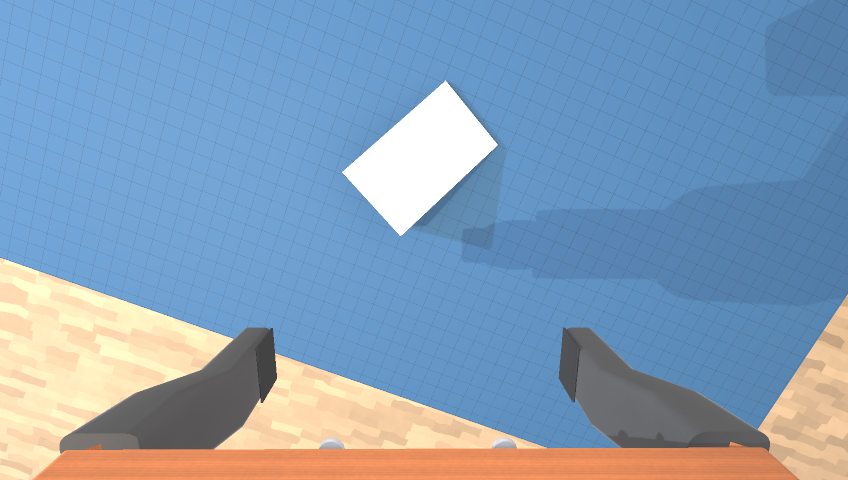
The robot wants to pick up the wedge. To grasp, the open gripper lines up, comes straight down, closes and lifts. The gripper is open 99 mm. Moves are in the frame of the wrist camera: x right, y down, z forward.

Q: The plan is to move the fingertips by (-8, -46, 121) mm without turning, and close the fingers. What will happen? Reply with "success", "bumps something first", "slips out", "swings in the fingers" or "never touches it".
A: slips out
